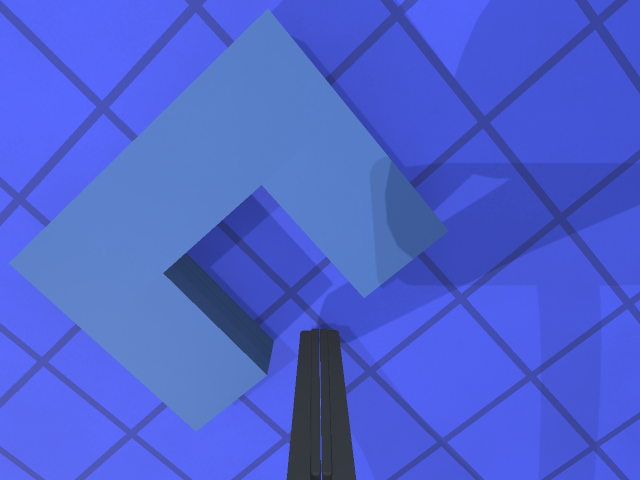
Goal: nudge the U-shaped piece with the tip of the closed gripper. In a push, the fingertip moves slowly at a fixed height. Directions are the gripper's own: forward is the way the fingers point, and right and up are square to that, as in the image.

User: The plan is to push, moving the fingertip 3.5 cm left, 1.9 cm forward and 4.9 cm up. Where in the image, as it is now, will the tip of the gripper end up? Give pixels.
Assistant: (185, 162)

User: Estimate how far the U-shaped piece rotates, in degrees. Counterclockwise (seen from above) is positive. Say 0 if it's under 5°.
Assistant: 0

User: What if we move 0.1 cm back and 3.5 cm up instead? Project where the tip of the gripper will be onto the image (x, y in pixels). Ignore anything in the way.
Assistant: (318, 247)
